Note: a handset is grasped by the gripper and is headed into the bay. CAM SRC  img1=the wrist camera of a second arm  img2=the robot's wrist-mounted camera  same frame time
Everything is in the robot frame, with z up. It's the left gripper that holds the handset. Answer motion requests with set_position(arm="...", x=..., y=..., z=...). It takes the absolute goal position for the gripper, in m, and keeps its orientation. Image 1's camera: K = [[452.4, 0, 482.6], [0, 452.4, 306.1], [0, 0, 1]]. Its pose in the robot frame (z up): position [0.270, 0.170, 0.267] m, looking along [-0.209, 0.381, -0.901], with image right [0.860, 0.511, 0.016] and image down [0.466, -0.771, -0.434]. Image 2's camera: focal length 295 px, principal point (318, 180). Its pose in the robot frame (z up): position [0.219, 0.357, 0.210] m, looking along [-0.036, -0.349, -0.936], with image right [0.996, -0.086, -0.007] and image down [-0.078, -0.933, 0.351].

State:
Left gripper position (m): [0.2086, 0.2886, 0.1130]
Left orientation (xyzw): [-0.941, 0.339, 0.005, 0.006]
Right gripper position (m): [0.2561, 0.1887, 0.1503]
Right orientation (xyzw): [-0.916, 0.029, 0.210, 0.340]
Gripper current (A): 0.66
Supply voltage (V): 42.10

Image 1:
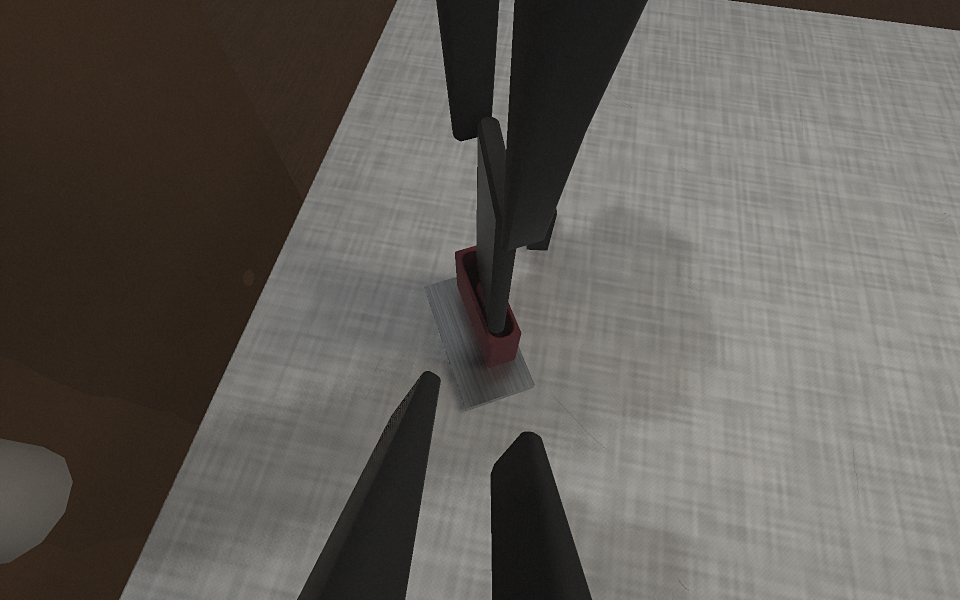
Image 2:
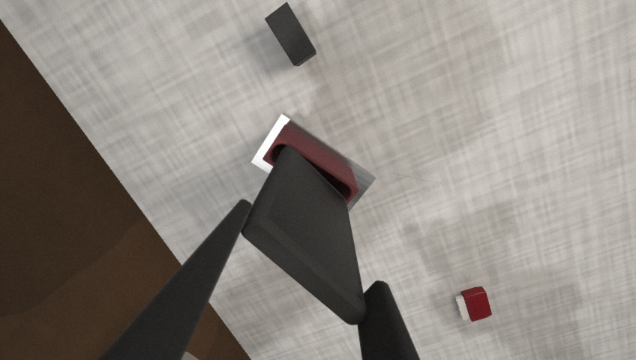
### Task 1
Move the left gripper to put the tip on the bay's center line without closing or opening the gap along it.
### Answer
set_position(arm="left", x=0.2063, y=0.2892, z=0.1130)
